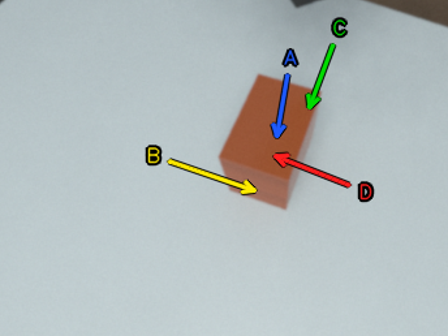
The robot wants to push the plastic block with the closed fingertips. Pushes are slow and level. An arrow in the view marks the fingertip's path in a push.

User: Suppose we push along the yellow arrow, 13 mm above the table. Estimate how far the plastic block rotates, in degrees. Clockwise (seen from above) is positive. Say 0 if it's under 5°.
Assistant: -41
